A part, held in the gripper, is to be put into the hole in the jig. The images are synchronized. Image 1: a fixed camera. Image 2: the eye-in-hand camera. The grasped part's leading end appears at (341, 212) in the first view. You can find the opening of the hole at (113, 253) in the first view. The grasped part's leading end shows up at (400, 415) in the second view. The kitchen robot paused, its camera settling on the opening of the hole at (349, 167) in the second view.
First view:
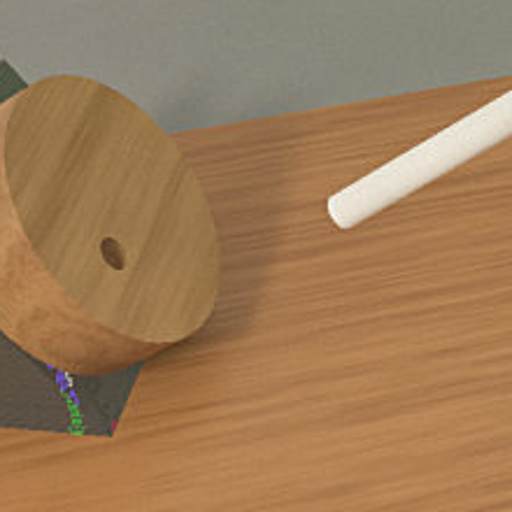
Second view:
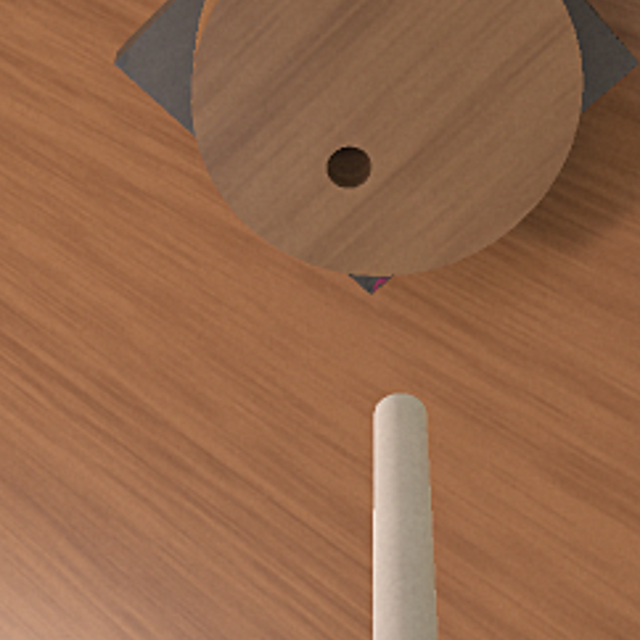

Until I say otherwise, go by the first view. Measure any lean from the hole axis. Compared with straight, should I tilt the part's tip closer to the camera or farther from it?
Closer to the camera.
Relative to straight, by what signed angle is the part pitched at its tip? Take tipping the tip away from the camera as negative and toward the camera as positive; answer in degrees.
-4°
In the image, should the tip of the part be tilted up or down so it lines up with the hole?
up
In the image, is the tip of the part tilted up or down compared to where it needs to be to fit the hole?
down
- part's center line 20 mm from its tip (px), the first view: (419, 166)
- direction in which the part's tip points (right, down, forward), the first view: [-0.76, 0.41, 0.50]
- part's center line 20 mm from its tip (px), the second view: (402, 504)
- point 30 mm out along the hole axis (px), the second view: (361, 251)
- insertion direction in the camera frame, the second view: [-0.04, -0.50, 0.86]
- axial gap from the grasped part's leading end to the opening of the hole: 52 mm
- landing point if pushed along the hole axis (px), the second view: (372, 244)
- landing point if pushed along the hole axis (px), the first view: (145, 315)
